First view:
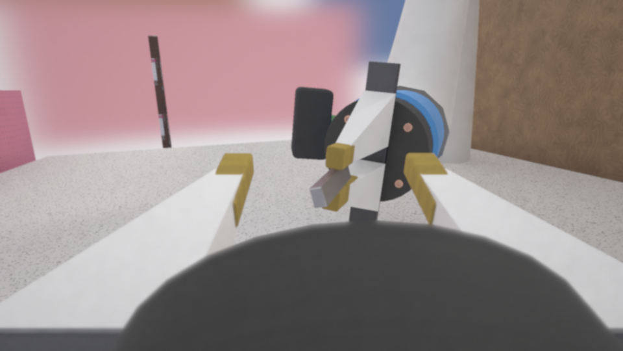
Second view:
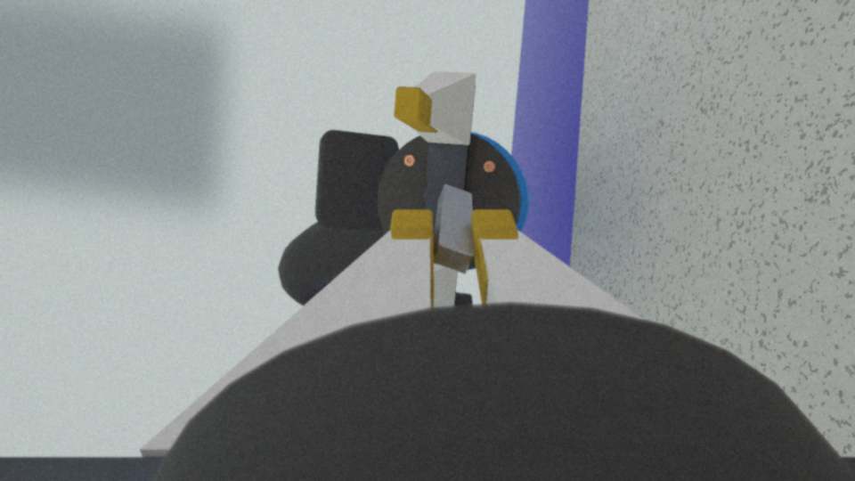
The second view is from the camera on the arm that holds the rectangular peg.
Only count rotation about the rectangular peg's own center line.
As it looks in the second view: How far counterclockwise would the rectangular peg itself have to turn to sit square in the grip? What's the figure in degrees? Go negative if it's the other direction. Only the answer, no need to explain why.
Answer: 20
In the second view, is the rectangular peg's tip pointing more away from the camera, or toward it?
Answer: away
